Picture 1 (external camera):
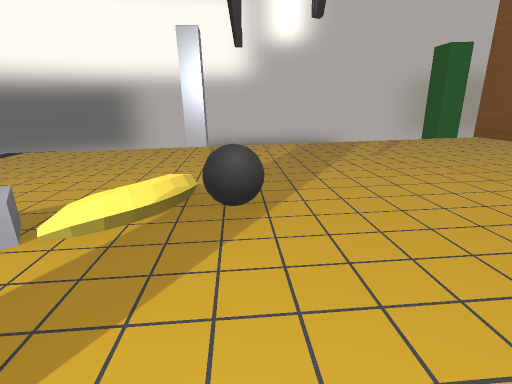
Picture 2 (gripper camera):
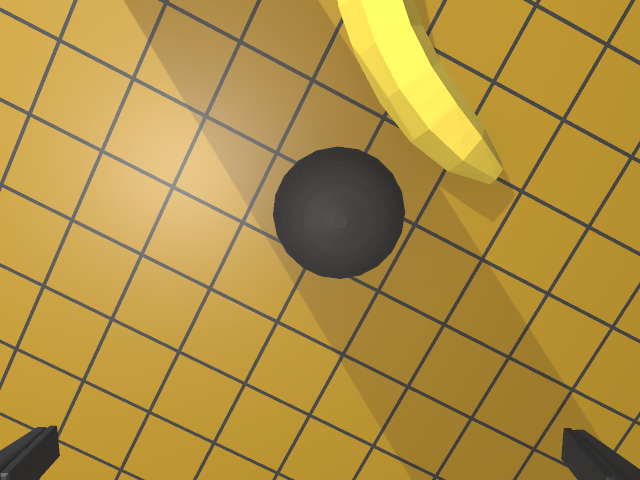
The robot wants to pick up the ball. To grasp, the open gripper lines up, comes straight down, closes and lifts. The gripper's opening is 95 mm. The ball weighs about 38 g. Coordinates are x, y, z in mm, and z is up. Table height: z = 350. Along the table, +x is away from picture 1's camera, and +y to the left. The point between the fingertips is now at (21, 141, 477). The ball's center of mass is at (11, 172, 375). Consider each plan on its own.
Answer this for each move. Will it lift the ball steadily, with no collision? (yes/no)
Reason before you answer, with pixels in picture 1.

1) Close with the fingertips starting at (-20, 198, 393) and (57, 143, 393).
Open fingertips: (191, 160) and (267, 143)
Their height above the table: 43 mm
Way in: clear.
The fingers overlap it by 6 mm from their tips.
They meet a corner or a slope.
That's too steep for friction to hold.
Answer: no

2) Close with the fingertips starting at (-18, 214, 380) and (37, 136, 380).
Open fingertips: (171, 178) and (275, 161)
Their height above the table: 30 mm
Way in: clear.
The fingers overlap it by 20 mm from their tips.
Width at the pads: 47 mm
Once gripped, the pads press on it about 10° from head-on.
Weight: about 38 g
Center of mass: (233, 175), 1 mm horizontally from the middle of where it's gripped
The pads can hold that.
Answer: yes

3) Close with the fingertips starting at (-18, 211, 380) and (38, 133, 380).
Open fingertips: (176, 178) and (279, 160)
Their height above the table: 30 mm
Way in: clear.
The fingers overlap it by 19 mm from their tips.
Width at the pads: 47 mm
Once gripped, the pads press on it about 10° from head-on.
Weight: about 38 g
Center of mass: (233, 175), 1 mm horizontally from the middle of where it's gripped
The pads can hold that.
Answer: yes

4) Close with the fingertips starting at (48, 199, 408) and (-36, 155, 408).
Open fingertips: (205, 130) and (254, 140)
Their height above the table: 58 mm
Way in: clear.
Between the pads: nothing. They close 8 mm short of it.
Answer: no

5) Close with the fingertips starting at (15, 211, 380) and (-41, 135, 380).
Open fingertips: (186, 168) and (287, 185)
Their height above the table: 30 mm
Way in: clear.
The fingers overlap it by 14 mm from their tips.
They only catch its edge, so the first finger pushes it aside.
Answer: no

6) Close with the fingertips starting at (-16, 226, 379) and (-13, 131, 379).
Open fingertips: (155, 180) and (288, 175)
Their height above the table: 29 mm
Way in: clear.
The fingers overlap it by 7 mm from their tips.
They only catch its edge, so the first finger pushes it aside.
Answer: no

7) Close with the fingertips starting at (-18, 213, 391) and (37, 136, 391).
Open fingertips: (170, 163) and (276, 148)
Their height above the table: 41 mm
Way in: clear.
The fingers overlap it by 9 mm from their tips.
They meet a corner or a slope.
That's too steep for friction to hold.
Answer: no

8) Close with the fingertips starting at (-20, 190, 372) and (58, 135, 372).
Open fingertips: (205, 189) and (275, 165)
Their height above the table: 22 mm
Way in: clear.
The fingers overlap it by 27 mm from their tips.
Width at the pads: 49 mm
Once gripped, the pads press on it head-on.
Weight: about 38 g
Center of mass: (233, 175), 3 mm horizontally from the middle of where it's gripped
The pads can hold that.
Answer: yes
